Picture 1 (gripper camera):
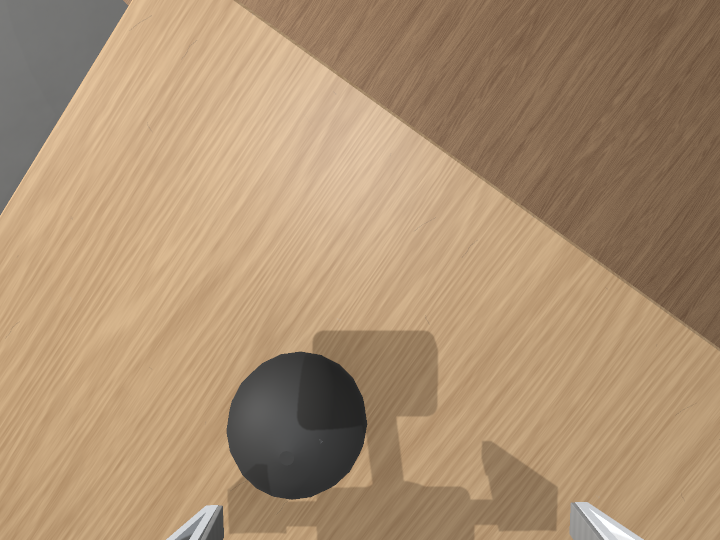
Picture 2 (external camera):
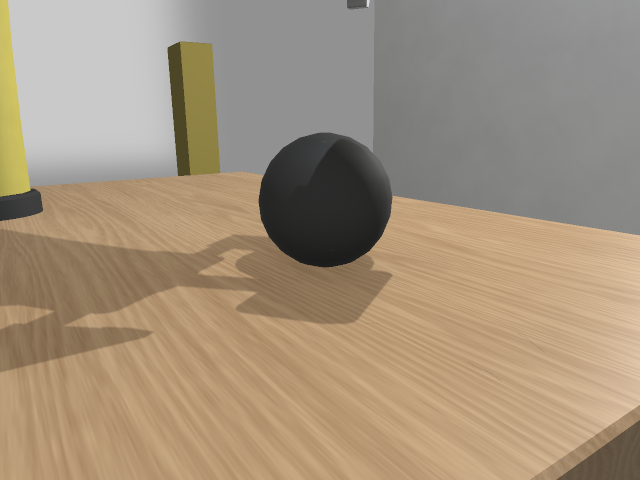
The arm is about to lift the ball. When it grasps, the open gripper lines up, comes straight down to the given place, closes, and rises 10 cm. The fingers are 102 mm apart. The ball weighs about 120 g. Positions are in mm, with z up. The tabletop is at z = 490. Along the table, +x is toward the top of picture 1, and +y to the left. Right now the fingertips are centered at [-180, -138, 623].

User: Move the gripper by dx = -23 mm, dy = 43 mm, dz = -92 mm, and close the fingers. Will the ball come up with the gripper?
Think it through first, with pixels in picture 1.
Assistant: Open fingertips: [199, 441] and [396, 439]
Their height above the table: 41 mm
Way in: clear.
The fingers overlap it by 31 mm from their tips.
Width at the pads: 69 mm
Once gripped, the pads press on it about 15° from head-on.
Weight: about 120 g
Center of mass: [298, 421], 8 mm horizontally from the middle of where it's gripped
The pads can hold that.
Answer: Yes

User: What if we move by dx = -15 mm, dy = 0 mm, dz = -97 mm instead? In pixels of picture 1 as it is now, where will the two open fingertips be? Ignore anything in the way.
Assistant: [283, 421] and [477, 419]
